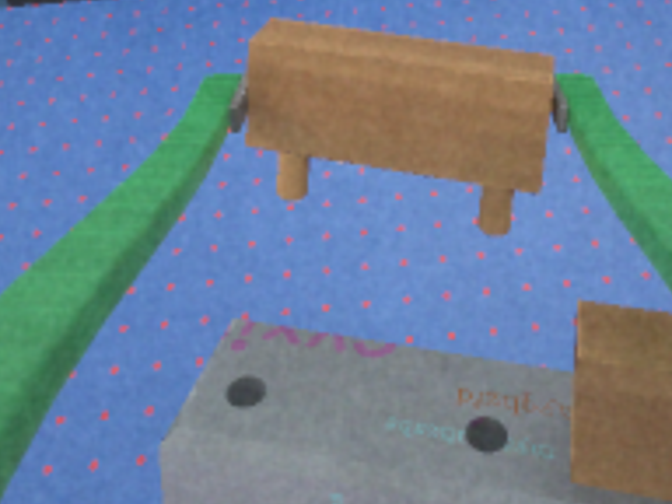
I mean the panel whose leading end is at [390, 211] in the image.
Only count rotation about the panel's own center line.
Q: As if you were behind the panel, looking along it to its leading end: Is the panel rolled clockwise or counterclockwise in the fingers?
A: Clockwise

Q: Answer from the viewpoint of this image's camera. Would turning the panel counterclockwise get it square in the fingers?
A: Yes

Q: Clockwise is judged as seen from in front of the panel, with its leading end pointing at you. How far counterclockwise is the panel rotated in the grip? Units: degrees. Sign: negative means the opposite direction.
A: +11

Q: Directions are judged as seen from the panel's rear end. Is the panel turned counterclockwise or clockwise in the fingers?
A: Clockwise
